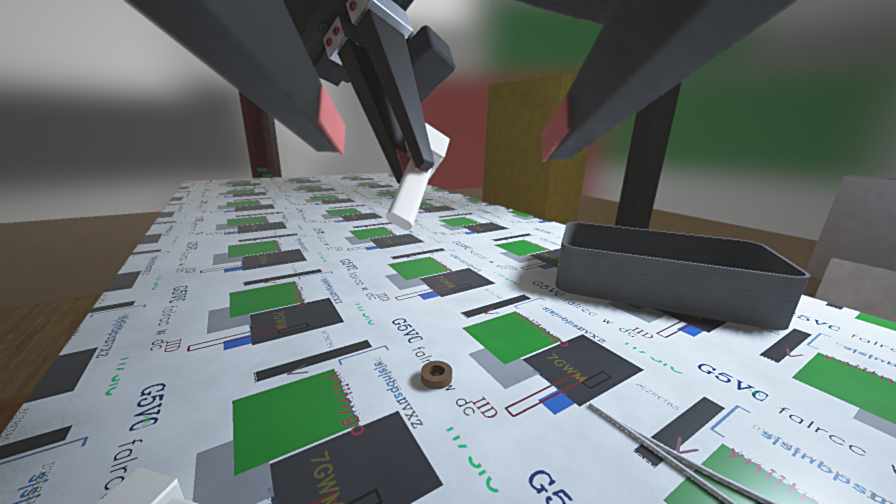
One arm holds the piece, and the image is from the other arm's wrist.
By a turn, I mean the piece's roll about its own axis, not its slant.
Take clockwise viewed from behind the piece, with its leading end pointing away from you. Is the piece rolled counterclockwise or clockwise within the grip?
Clockwise
